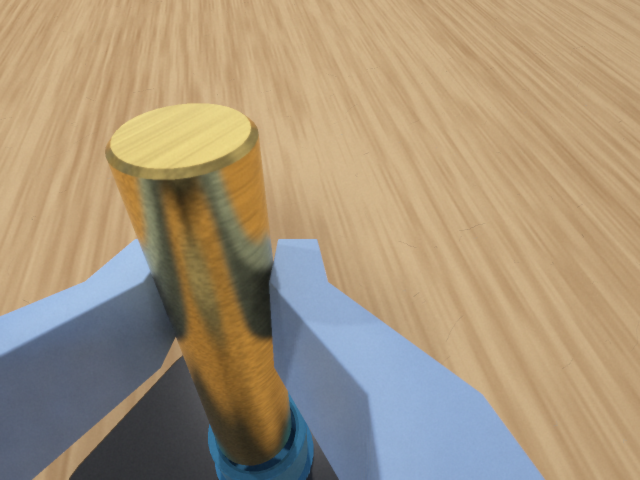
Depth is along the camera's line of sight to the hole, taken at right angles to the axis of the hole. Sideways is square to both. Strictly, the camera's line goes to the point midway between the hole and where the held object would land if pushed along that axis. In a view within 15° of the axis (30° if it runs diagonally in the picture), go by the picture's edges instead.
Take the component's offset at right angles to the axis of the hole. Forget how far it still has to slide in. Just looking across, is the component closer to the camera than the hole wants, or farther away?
closer

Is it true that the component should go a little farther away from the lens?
Yes

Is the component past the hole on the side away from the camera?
No

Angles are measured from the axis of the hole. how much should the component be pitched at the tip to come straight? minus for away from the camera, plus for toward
-6.4°

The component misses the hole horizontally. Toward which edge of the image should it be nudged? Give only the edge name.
right

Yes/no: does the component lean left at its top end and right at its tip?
no
